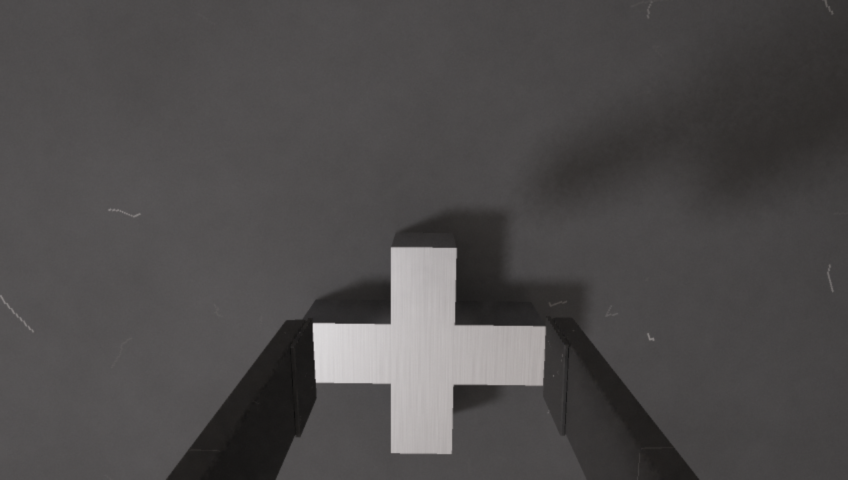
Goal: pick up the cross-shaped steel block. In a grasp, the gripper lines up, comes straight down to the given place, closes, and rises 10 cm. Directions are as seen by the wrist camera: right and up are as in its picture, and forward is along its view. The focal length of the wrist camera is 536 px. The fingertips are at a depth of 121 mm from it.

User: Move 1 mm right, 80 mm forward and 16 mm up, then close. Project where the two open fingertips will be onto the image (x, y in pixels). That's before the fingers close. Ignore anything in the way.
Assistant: (360, 269) and (498, 268)

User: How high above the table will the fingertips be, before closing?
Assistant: 8 mm

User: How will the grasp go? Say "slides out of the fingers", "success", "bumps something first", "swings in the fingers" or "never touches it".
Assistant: success

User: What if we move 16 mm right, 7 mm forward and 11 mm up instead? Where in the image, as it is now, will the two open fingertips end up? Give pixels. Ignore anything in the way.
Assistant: (388, 304) and (605, 302)

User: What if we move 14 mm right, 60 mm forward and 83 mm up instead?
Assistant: (392, 74) and (545, 73)
